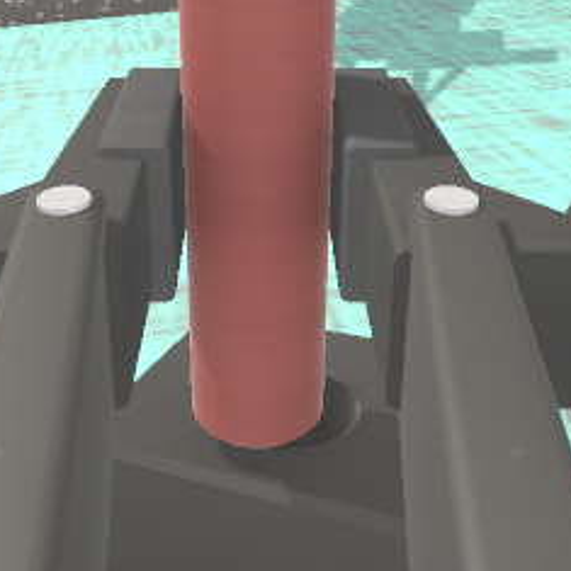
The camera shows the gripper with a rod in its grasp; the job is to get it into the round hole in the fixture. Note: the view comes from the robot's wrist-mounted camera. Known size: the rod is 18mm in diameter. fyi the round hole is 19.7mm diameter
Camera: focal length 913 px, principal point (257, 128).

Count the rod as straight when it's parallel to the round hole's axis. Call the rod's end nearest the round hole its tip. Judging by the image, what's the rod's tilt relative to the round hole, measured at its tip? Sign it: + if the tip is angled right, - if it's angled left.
-4°
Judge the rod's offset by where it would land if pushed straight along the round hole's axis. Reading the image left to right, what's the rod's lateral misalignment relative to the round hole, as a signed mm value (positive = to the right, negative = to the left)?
-4.8 mm
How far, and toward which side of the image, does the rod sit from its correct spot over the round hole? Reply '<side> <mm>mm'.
left 4.8mm
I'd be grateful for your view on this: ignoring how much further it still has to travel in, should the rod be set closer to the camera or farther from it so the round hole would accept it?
farther
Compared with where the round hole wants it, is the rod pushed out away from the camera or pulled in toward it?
Pulled in
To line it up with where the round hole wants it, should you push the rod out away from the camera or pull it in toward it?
Push out
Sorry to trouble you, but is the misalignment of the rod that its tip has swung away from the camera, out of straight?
Yes
